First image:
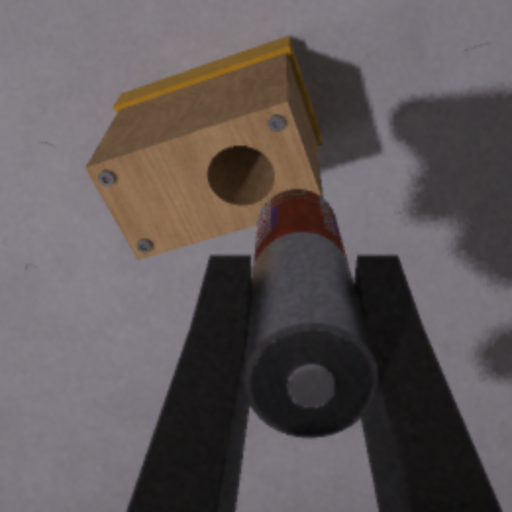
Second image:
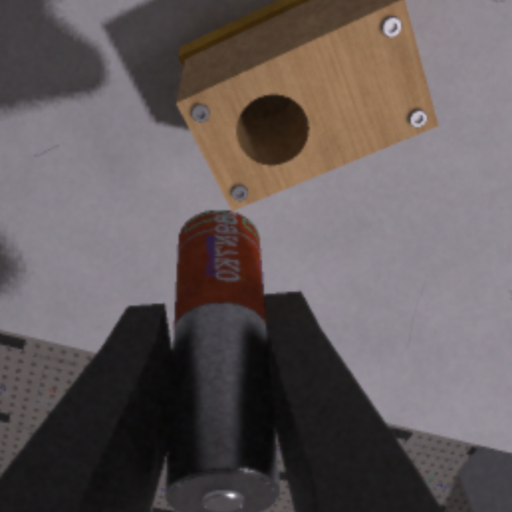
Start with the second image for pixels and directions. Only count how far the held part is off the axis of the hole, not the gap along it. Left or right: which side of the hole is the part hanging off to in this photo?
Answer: left

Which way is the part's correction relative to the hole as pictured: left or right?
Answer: Right

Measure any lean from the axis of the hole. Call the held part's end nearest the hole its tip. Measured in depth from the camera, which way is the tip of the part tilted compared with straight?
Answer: Toward the camera

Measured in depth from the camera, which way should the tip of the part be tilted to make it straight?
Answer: Away from the camera

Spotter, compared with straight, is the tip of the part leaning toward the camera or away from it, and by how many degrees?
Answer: Toward the camera, 12.3°

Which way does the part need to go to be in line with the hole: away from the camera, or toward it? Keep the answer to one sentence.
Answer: It needs to go toward the camera.
